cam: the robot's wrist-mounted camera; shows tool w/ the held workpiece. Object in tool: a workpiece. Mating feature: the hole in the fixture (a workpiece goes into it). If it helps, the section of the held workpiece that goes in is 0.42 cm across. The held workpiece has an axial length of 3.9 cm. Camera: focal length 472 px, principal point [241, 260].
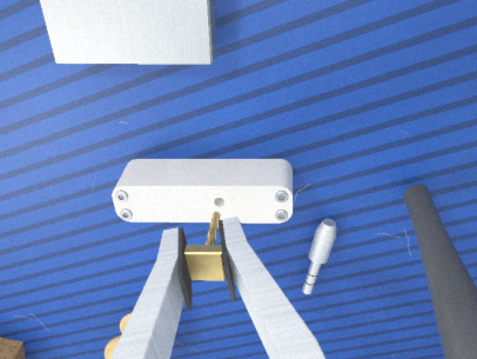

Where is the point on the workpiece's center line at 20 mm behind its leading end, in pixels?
[211, 239]
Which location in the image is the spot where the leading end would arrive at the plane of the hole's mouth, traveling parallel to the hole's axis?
[219, 201]
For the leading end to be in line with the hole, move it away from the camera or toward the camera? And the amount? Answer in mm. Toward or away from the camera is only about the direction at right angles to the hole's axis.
0.7 mm away
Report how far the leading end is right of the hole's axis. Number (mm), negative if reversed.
-0.2
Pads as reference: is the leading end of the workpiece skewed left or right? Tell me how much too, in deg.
12° right
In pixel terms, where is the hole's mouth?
[219, 202]
